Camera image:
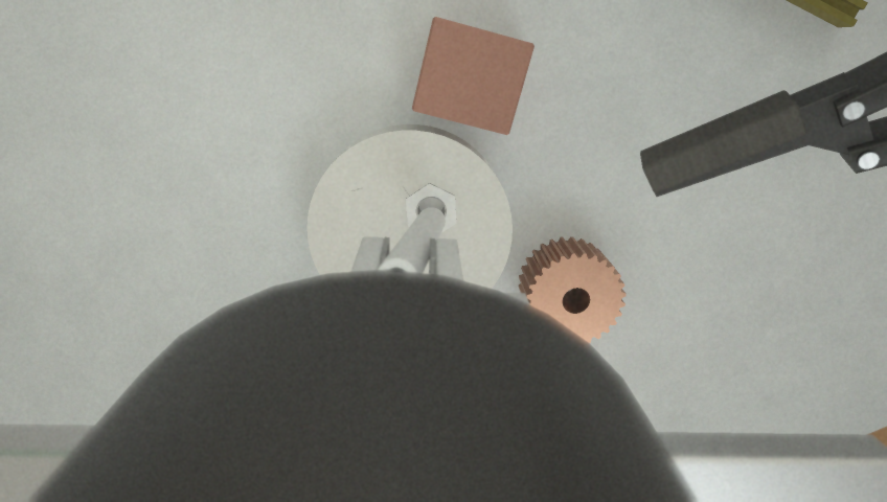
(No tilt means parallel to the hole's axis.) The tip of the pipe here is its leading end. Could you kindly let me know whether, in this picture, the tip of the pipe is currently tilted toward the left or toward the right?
The tip is tilted toward the right.
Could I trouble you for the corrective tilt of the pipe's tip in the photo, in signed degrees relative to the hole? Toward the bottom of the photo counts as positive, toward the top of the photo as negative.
-5°
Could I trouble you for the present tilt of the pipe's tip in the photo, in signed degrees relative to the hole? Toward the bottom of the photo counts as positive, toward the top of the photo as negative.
+5°
